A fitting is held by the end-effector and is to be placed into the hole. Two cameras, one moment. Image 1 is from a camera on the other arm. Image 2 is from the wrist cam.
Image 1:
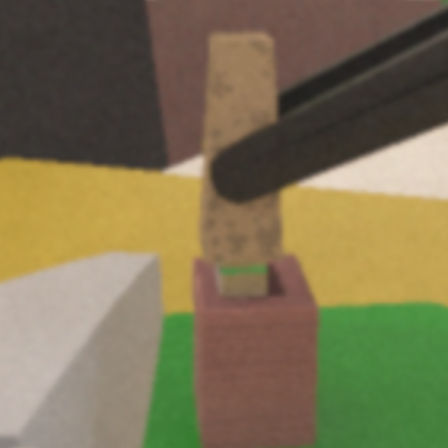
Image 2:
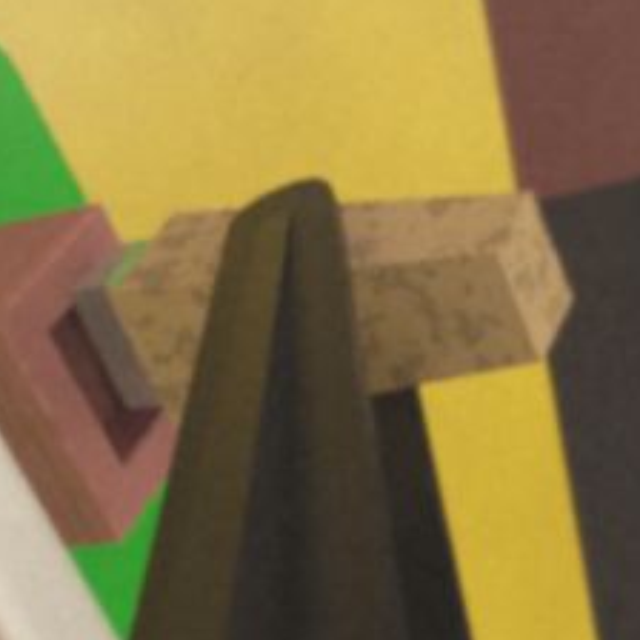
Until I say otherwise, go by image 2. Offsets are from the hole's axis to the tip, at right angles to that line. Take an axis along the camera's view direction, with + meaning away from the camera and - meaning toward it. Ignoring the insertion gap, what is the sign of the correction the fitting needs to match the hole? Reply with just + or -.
-
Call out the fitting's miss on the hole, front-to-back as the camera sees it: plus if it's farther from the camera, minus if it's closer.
+0.9 mm
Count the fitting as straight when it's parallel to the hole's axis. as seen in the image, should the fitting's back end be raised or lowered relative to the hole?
it should be raised.
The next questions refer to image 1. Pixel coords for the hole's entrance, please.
(252, 280)
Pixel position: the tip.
(239, 284)
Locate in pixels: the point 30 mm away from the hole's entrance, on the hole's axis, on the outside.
(254, 130)
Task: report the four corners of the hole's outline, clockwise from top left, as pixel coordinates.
(221, 265), (273, 263), (285, 295), (229, 298)
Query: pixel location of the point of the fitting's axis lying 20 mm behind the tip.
(240, 182)
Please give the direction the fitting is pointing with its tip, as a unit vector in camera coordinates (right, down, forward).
[-0.03, 0.97, 0.22]
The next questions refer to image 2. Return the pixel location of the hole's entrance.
(113, 368)
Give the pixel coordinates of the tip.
(116, 326)
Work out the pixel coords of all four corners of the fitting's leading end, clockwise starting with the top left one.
(107, 249), (160, 358), (125, 405), (68, 293)
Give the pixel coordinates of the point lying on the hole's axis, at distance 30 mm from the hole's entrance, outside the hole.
(361, 329)
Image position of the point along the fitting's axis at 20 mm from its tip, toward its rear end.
(279, 307)
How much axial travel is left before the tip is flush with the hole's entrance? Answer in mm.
0.5 mm
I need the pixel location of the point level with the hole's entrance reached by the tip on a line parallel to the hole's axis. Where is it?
(112, 327)
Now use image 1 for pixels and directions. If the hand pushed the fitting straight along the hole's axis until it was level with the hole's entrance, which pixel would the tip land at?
(239, 286)
